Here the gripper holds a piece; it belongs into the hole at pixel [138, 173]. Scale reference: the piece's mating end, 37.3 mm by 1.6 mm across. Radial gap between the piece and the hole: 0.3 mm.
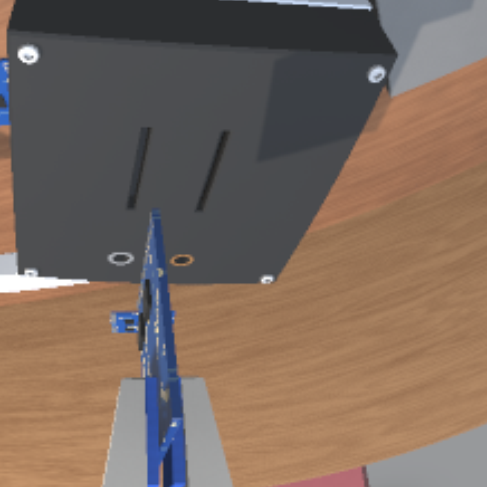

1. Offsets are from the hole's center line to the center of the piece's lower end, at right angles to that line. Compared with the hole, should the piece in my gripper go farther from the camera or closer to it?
It should go farther from the camera.

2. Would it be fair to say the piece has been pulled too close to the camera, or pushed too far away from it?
pulled

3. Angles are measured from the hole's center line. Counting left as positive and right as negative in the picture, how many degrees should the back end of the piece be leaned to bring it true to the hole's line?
2.5°

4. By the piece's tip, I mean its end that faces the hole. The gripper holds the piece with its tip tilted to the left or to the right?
The tip is tilted to the left.

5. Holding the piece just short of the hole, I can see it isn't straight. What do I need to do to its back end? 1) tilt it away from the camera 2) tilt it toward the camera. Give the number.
1

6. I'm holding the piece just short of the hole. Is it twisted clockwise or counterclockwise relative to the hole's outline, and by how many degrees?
Counterclockwise, 2.6 degrees.

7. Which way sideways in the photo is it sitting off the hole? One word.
right

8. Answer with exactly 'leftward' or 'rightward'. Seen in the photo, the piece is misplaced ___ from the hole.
rightward

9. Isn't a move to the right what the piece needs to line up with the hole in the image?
No
